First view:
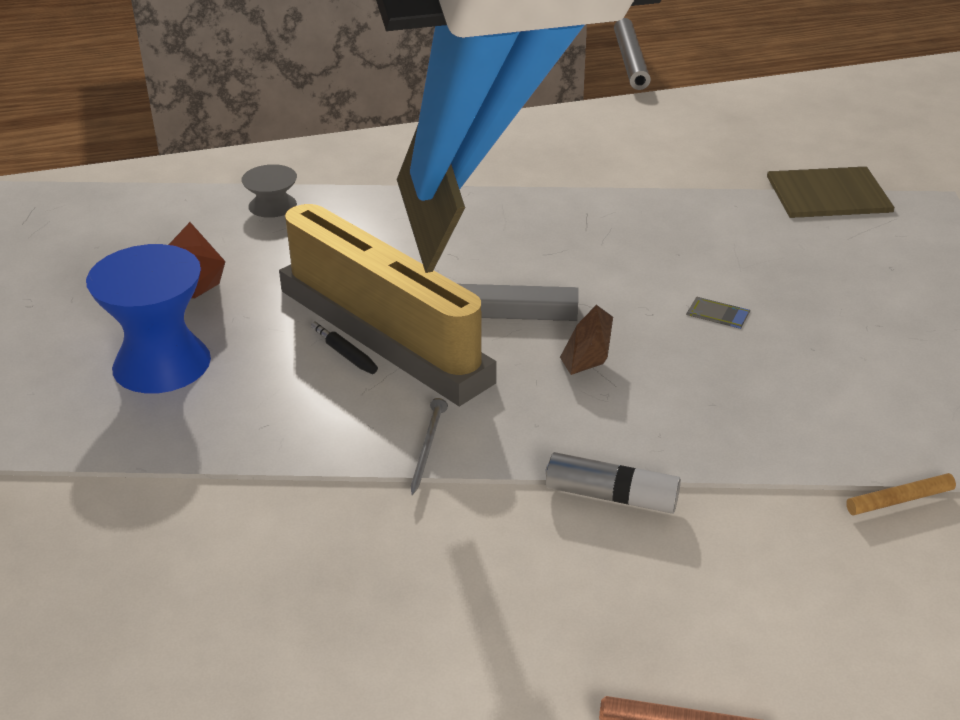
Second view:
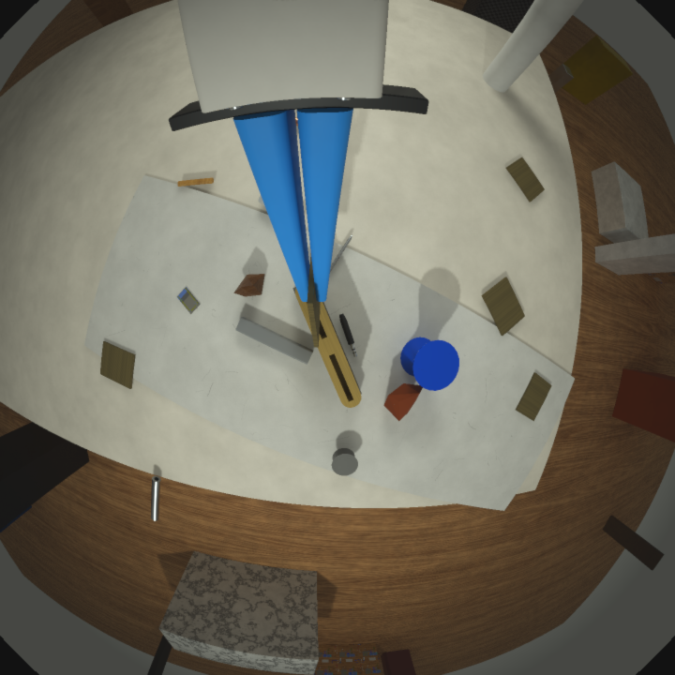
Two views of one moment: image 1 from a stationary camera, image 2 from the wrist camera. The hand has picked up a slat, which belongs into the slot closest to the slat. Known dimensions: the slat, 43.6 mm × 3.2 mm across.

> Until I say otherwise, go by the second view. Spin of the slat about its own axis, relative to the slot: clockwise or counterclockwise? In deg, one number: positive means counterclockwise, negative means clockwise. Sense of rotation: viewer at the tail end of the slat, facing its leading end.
-24
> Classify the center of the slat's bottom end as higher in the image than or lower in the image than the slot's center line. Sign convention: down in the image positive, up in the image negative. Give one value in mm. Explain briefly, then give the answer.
Leading end at x=317, y=321, slot at x=314, y=313
Gap along the axis ≈ 26.3 mm
Pushed straight in, it lands at x=317, y=320
Its miss has a component of 6.6 px down in the image
Scale that way ≈ 1.18 px/mm
Offset = 6.6 / 1.18 = 5.6 mm
Answer: +5.6
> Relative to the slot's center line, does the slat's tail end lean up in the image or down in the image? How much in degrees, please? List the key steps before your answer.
Leading end at x=317, y=321
50 mm back along its center line: x=312, y=278
If it were straight, that would be at x=316, y=324
The difference has a component of 46.5 px up in the image
At about 1.7 px/mm, that's 46.5 / 1.7 = 27.4 mm
Its tail end leans asin(27.4 / 50) = 33° that way, so its leading end points down in the image
Answer: up, 33°
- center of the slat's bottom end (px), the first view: x=414, y=225
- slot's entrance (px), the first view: x=427, y=283
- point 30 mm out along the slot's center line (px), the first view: x=425, y=222
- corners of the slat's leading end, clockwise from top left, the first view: x=396, y=179, x=403, y=178, x=432, y=272, x=425, y=273
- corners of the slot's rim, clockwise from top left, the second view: x=301, y=290, x=306, y=287, x=327, y=337, x=321, y=339
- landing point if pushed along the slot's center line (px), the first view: x=416, y=278
